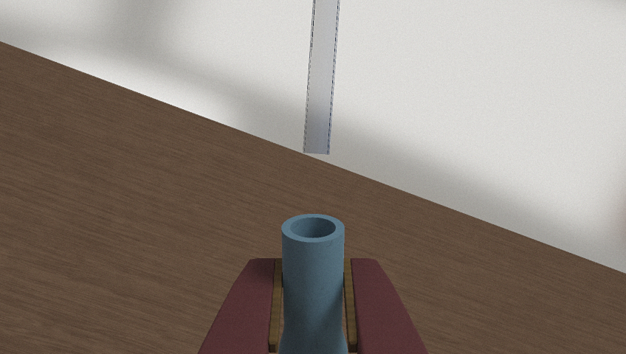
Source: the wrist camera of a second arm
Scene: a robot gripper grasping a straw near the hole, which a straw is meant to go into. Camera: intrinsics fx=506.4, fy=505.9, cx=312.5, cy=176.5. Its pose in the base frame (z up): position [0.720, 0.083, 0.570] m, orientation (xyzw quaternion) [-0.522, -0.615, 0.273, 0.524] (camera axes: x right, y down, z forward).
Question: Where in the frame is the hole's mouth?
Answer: (313, 227)
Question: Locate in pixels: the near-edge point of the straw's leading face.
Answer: (316, 153)
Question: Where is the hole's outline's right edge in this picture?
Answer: (335, 227)
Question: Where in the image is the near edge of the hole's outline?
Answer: (312, 238)
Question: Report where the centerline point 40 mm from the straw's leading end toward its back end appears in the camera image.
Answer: (326, 7)
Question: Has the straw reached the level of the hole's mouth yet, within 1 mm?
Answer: No
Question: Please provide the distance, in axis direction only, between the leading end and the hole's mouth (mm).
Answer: 16 mm
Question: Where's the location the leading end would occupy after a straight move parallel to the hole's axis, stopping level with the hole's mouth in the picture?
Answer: (315, 207)
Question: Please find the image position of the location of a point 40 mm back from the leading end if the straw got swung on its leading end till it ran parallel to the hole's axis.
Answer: (316, 1)
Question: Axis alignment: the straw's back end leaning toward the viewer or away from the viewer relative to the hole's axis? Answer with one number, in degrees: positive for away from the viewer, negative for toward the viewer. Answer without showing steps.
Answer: 17
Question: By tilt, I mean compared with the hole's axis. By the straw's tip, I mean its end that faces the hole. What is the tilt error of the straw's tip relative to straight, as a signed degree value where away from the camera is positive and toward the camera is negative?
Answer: -17°
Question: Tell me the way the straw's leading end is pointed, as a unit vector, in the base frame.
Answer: [0.29, 0.25, -0.92]
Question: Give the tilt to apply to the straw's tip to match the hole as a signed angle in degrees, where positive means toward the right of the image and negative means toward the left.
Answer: +4°
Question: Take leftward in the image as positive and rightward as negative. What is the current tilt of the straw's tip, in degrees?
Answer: 4°
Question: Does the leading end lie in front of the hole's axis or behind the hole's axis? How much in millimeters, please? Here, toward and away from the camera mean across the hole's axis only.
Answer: Behind, 13 mm
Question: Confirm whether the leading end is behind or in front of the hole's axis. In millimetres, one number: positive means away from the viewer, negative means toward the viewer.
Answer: 13
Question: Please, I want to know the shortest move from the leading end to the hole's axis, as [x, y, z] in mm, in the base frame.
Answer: [12.6, -1.9, -0.7]
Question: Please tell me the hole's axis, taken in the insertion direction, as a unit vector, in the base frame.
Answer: [0.00, 0.36, -0.93]
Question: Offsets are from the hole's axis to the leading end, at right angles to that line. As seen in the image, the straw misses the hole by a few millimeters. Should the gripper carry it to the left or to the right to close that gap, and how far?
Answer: To the left, 1 mm
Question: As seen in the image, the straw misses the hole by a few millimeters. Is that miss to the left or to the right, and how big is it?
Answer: To the right, 1 mm
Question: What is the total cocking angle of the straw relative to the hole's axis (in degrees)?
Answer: 18 degrees
